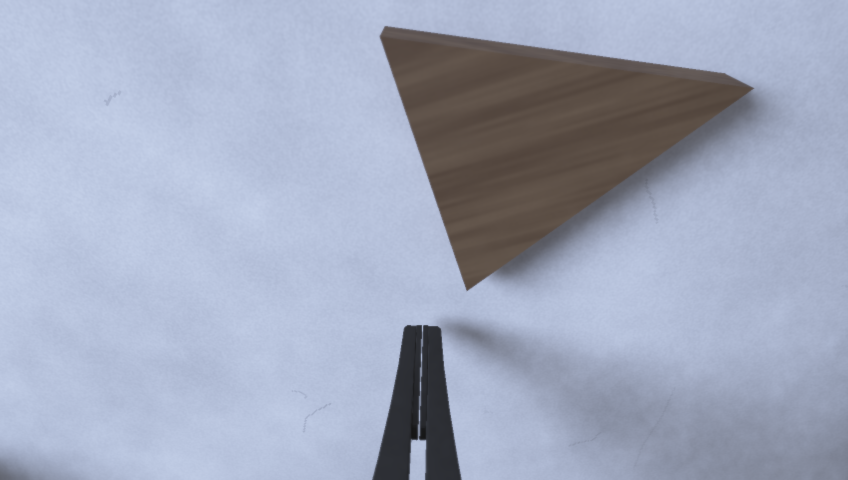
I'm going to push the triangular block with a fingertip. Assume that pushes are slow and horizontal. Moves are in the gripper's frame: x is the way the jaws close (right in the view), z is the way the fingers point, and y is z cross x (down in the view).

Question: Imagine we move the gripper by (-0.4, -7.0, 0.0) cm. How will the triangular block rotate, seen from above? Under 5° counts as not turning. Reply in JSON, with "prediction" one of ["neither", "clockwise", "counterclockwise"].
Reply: {"prediction": "clockwise"}
